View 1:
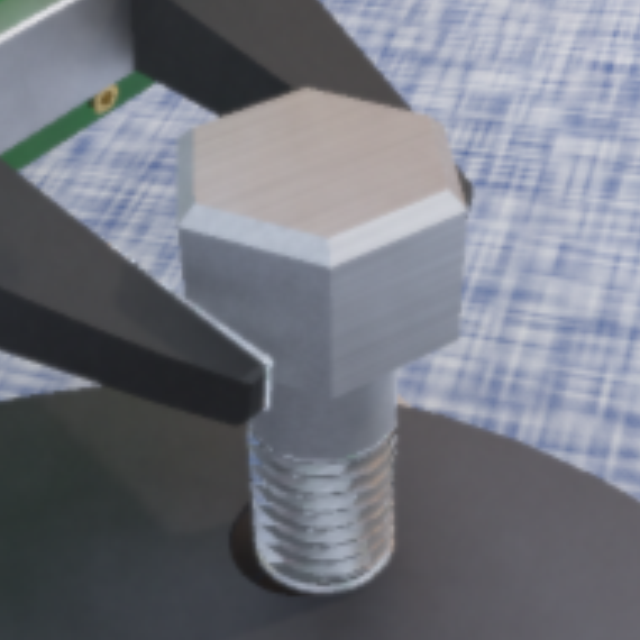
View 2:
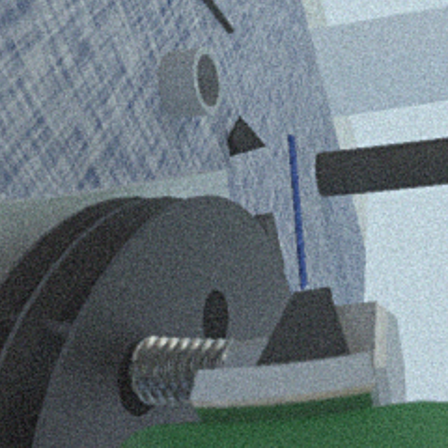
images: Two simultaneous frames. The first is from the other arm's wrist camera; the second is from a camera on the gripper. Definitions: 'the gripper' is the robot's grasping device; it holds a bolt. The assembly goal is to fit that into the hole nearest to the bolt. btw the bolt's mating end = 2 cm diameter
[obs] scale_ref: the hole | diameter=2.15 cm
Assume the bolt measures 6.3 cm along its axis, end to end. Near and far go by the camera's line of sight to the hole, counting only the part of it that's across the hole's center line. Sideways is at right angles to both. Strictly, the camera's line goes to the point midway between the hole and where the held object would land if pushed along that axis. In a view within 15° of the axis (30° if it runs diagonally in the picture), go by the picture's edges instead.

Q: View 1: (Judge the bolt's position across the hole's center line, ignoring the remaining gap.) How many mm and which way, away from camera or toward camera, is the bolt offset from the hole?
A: 2.4 mm toward the camera.
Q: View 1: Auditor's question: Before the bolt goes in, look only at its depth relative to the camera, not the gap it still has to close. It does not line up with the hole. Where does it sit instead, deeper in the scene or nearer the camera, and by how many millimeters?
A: Nearer the camera, 2.4 mm
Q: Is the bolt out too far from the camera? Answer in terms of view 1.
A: No
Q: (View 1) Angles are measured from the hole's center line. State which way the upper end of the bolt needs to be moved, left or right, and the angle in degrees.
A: Left, 3 degrees
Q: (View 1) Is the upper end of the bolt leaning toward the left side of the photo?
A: No
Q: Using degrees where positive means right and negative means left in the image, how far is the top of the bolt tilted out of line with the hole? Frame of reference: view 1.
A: 3°
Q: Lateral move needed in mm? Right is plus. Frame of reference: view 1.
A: -2.7 mm
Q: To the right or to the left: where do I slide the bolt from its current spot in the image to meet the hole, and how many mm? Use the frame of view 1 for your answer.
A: To the left, 2.7 mm
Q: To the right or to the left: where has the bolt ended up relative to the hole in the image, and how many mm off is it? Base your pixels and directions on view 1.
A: To the right, 2.7 mm
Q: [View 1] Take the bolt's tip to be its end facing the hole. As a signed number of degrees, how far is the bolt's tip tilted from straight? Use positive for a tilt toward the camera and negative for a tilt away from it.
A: +3°
